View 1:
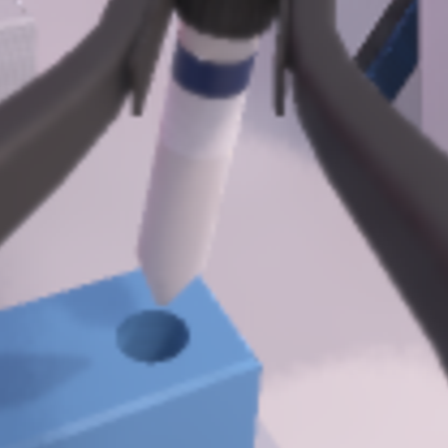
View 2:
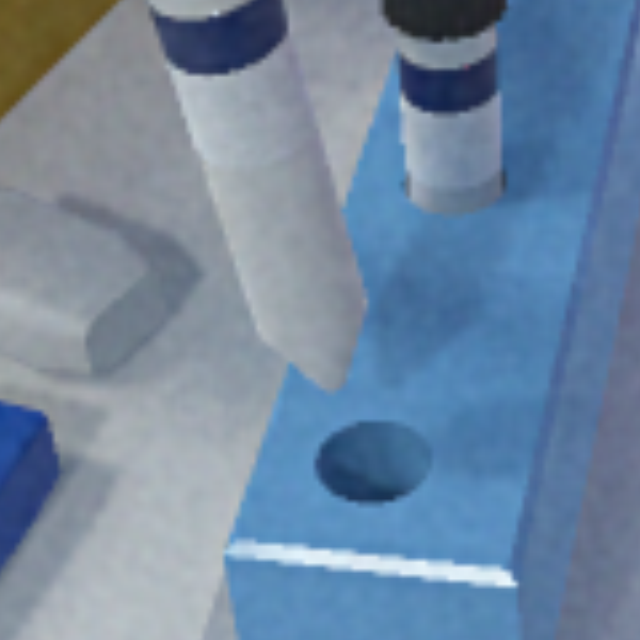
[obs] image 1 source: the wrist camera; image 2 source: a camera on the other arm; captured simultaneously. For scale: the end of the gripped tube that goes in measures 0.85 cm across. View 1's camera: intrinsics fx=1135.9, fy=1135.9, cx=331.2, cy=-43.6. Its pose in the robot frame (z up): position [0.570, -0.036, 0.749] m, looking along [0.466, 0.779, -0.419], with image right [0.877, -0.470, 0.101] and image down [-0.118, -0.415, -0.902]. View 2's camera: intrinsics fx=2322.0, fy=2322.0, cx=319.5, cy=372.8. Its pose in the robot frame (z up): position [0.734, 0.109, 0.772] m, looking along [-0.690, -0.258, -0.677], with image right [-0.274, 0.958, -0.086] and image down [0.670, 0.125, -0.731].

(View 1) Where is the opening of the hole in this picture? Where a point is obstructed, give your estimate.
(152, 335)

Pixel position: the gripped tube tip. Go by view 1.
(162, 299)

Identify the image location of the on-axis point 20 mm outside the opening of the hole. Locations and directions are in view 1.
(158, 207)

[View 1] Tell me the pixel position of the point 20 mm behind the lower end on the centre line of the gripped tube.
(189, 173)

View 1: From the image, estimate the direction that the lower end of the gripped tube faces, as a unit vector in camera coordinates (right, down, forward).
[-0.22, 0.86, 0.47]

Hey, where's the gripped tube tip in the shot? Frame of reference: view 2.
(332, 381)

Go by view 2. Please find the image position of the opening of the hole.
(373, 461)

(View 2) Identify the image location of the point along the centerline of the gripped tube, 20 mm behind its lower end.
(273, 188)

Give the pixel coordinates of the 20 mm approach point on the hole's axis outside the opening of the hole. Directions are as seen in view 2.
(354, 268)

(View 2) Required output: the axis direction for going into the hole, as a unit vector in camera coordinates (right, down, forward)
[0.09, 0.73, 0.68]

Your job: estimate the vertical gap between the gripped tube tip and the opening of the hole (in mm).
8 mm

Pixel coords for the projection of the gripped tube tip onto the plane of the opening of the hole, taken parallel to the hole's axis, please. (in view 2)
(341, 456)

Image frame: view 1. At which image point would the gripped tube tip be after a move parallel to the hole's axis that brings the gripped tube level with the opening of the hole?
(159, 350)

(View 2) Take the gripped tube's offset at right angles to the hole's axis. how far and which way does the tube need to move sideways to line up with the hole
3 mm right

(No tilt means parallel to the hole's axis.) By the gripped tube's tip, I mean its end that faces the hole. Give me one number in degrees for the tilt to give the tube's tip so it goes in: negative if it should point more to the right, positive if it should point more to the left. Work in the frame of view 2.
+7.6°

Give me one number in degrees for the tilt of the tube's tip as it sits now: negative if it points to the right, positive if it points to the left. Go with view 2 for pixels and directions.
-7.6°

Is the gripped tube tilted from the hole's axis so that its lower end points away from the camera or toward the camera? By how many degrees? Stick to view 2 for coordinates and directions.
Away, 2.1°

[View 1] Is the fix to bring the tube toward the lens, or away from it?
Away from the lens, 2 mm.

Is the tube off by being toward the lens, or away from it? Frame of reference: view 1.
Toward the lens, 2 mm.

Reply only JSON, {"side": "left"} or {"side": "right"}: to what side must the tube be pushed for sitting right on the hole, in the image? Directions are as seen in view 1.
{"side": "left"}

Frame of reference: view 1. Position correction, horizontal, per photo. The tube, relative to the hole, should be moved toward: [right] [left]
Left
